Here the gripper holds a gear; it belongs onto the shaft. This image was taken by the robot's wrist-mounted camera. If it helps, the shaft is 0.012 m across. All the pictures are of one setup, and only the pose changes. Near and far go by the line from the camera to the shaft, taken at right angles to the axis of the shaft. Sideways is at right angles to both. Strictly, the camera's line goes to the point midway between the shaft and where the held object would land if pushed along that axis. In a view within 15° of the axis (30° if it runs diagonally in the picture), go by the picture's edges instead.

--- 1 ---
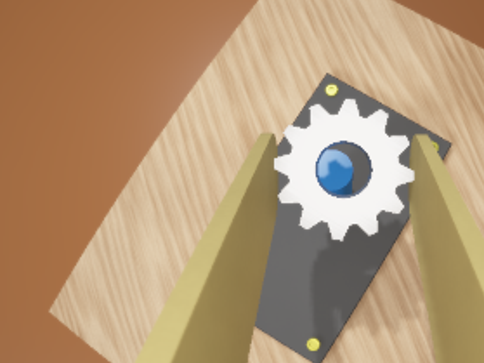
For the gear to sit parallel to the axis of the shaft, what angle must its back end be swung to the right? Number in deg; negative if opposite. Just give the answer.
-1

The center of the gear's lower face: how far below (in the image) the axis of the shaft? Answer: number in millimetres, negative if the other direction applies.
3.9

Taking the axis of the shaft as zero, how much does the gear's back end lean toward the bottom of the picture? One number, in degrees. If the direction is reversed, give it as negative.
15

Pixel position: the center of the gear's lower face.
(343, 169)

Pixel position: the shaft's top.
(331, 170)

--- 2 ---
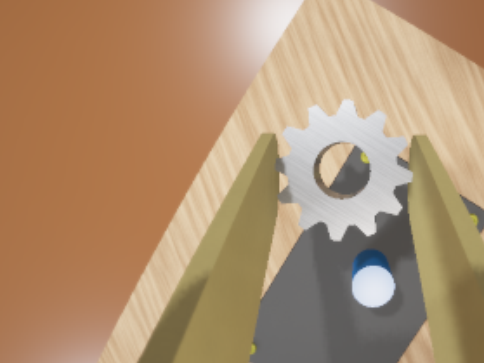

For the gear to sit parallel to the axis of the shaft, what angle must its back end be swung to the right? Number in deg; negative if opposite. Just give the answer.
2

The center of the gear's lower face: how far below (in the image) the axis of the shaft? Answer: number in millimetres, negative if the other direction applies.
-33.3

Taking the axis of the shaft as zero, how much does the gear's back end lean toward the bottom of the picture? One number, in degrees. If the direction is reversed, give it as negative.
1

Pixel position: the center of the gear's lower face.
(345, 168)

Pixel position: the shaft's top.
(373, 286)

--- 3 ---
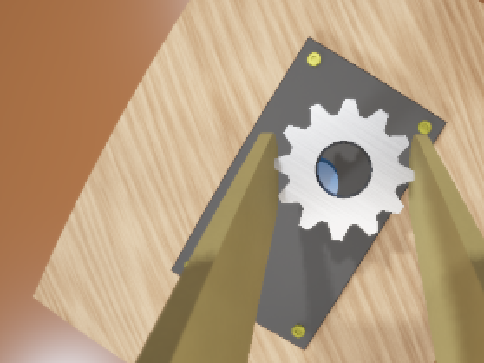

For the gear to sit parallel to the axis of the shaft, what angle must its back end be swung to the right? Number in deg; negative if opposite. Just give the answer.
1

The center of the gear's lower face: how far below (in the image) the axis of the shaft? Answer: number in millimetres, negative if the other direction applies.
-3.9

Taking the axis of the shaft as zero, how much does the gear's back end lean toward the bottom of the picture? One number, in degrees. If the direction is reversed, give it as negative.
-3

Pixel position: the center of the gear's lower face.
(343, 169)

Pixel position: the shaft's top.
(315, 183)

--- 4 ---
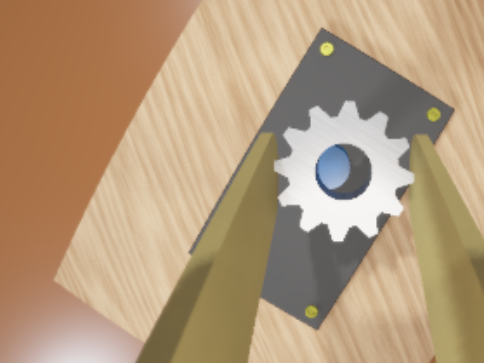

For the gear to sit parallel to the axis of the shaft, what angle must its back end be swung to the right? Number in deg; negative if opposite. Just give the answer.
0

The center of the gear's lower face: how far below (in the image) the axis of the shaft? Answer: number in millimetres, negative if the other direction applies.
-0.6

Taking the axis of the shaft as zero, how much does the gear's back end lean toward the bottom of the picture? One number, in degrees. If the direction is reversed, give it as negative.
0

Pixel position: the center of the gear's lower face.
(343, 167)

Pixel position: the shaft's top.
(327, 167)

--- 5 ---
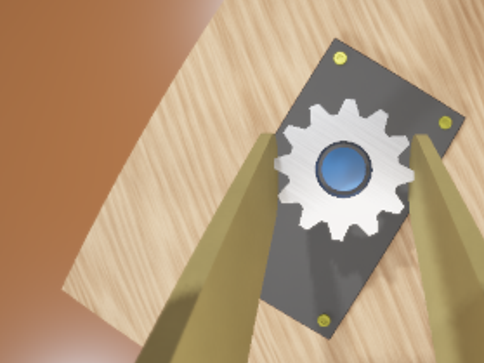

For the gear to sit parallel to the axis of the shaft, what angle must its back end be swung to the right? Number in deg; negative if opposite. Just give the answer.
0

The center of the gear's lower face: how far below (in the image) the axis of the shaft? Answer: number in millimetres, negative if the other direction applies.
0.0

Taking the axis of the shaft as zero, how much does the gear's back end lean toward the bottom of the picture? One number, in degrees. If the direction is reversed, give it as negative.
0

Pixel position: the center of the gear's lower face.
(343, 169)

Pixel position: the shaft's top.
(343, 169)

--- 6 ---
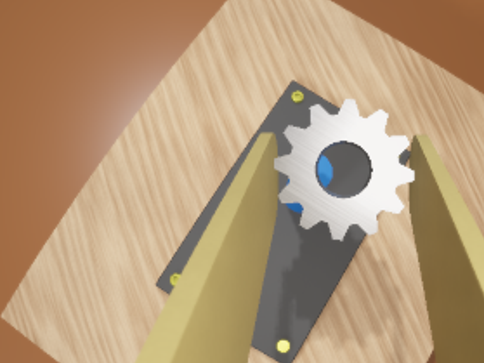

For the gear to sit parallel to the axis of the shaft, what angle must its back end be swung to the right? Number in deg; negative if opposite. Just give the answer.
1

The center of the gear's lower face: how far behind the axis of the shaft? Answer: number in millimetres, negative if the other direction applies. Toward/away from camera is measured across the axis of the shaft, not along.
-2.2

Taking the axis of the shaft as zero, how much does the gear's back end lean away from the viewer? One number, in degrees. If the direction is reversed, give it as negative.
-20

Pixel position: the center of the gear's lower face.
(343, 169)

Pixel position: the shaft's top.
(312, 171)

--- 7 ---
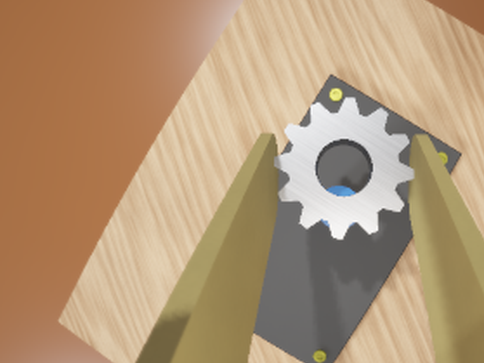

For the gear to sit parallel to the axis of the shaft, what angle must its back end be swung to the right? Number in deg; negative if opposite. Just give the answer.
-1

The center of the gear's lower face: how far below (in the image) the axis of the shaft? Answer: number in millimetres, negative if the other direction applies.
-9.7

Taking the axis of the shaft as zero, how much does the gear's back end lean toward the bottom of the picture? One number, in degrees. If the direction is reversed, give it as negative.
0

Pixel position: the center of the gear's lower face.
(343, 170)

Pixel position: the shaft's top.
(338, 207)

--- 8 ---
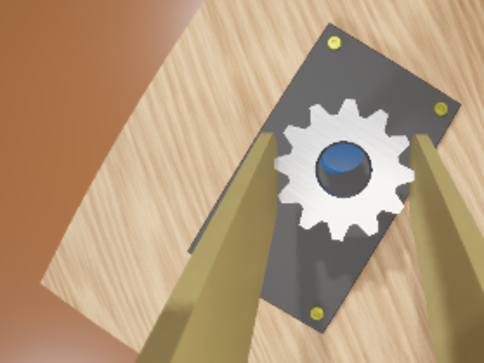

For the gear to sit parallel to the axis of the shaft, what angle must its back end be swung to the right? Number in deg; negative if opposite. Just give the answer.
3

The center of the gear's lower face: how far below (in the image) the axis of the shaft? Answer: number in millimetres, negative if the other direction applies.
5.6

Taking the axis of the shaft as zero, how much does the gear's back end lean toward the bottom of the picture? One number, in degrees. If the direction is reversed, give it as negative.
2

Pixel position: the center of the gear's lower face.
(343, 169)

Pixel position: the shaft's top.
(342, 149)
